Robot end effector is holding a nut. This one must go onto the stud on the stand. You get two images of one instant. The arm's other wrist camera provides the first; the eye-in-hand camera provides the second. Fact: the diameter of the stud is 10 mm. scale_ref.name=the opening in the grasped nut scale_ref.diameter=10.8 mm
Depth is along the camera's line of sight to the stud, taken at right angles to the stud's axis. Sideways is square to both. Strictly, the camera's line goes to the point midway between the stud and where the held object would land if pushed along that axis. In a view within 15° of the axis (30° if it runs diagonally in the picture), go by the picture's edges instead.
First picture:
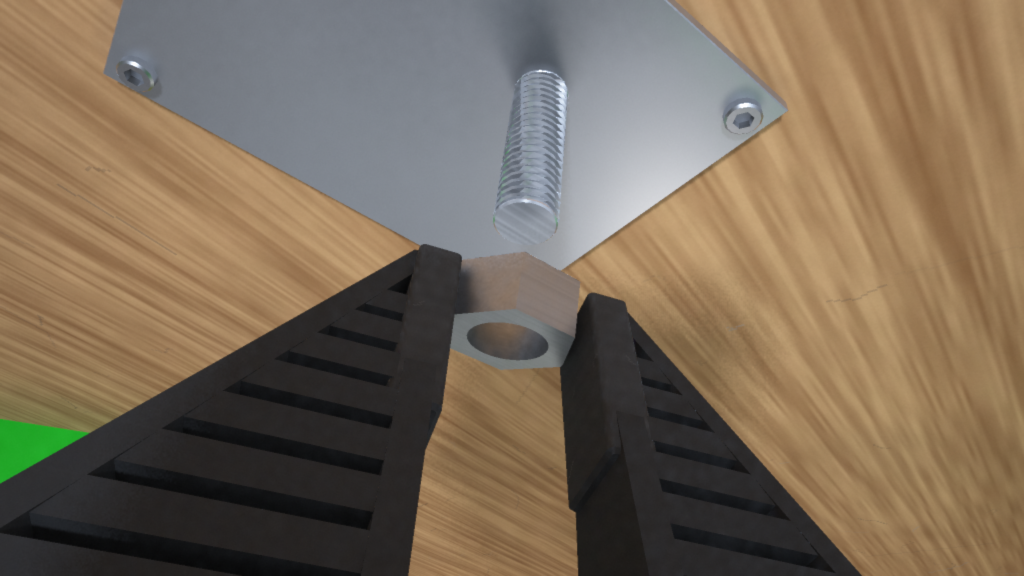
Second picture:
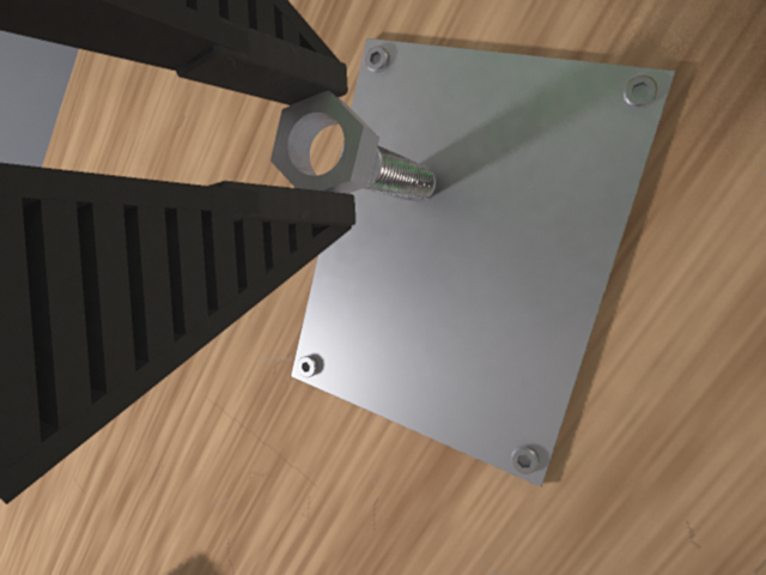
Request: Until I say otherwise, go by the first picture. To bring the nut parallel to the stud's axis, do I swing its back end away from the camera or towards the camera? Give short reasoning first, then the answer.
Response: If it were straight, the nut would be seen about 52° from end-on
It's seen about 59° from end-on
Its back end leans 59 - 52 = 7° away from the camera, so its leading end points towards the camera
Final answer: Towards
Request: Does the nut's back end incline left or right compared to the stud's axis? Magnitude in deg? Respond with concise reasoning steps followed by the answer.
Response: Leading end at [516, 286]
10 mm back along its center line: [505, 352]
If it were straight, that would be at [508, 348]
The difference has a component of 2.4 px left
At about 7.81 px/mm, that's 2.4 / 7.81 = 0.3 mm
Its back end leans asin(0.3 / 10) = 2° that way, so its leading end points right
Final answer: 2 deg left
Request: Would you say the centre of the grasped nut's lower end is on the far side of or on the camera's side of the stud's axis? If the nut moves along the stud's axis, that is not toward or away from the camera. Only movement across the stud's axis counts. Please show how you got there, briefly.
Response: The first picture: leading end at [516, 286], stud at [525, 224]
The second picture: leading end at [335, 153], stud at [360, 163]
Let g be the gap along the axis, d the offset away from the first picture's camera, and s the offset to the right in the first picture
s ≈ -0.2 mm
In the first picture it looks 8.6 mm out along the axis: 0.73 g + 0.69 d = 8.6
In the second picture it looks 5.0 mm out along the axis: 0.5 g - 0.68 d + 0.54 s = 5.0
Solving: g = 11.1 mm, d = 0.7 mm
Final answer: Far side
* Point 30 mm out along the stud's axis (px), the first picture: [502, 408]
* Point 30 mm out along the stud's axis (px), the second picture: [269, 132]
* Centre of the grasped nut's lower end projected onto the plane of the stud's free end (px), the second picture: [363, 163]
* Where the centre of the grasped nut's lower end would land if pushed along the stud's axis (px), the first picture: [523, 227]
